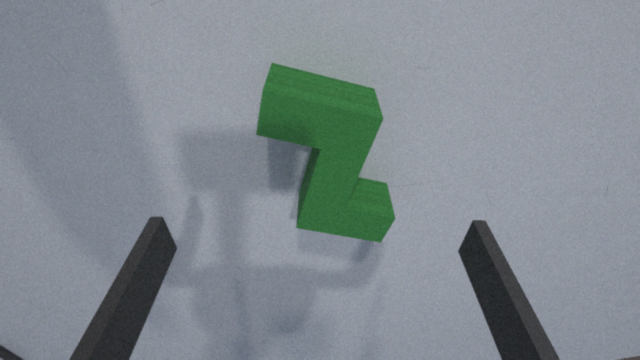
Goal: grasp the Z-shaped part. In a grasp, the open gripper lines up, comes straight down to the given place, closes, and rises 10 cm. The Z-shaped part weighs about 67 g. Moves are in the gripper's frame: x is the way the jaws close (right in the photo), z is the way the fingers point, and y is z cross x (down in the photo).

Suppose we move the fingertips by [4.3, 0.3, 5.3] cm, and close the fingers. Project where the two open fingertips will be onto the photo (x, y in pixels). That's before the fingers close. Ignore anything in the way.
[301, 151] and [512, 154]

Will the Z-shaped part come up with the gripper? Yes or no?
Yes

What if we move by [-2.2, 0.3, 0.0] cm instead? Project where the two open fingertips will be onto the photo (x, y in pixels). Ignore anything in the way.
[113, 235] and [401, 238]

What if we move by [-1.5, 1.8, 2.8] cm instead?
[172, 210] and [398, 212]

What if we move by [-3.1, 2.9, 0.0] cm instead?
[117, 276] and [368, 279]

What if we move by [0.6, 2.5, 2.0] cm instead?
[216, 231] and [443, 234]

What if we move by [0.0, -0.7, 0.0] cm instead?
[165, 217] and [470, 220]

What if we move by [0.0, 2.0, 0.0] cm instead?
[187, 265] and [448, 267]
